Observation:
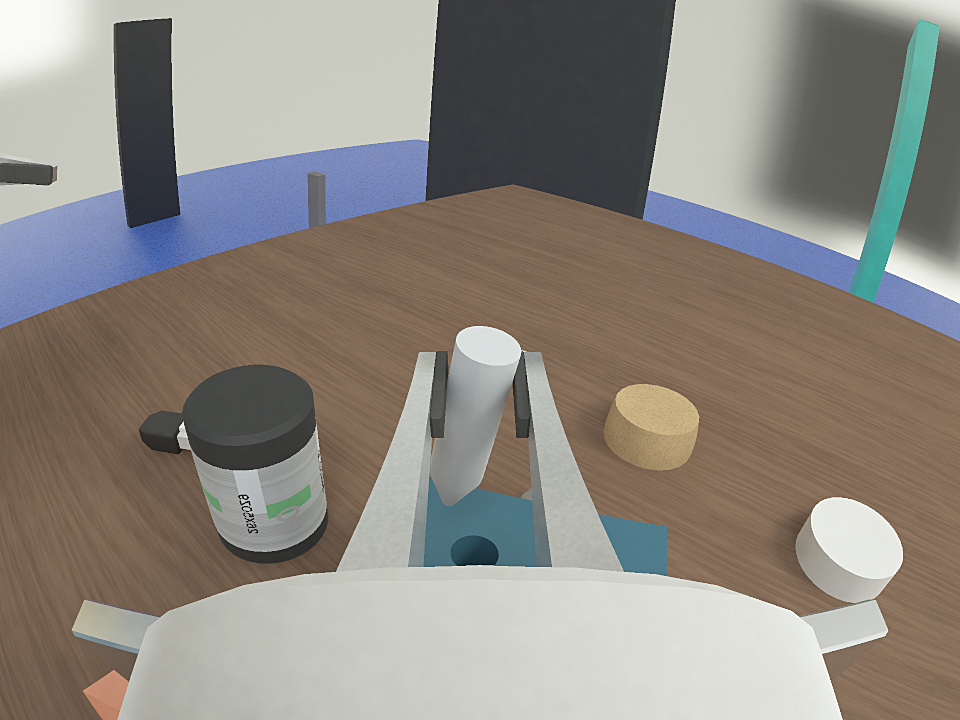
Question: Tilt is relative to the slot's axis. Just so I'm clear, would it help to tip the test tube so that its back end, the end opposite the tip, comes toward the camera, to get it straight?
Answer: No
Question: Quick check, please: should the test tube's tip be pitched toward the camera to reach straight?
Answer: Yes
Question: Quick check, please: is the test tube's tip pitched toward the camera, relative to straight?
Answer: No
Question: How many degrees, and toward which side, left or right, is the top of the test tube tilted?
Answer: 7 degrees, right
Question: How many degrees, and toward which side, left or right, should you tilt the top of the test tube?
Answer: 7 degrees, left
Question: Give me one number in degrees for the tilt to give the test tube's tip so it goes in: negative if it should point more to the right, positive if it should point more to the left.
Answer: -7°
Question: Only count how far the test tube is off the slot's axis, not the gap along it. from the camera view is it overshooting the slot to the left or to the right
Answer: to the left
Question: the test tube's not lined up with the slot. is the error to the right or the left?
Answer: to the left
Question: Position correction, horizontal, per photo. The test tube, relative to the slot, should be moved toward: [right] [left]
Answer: Right
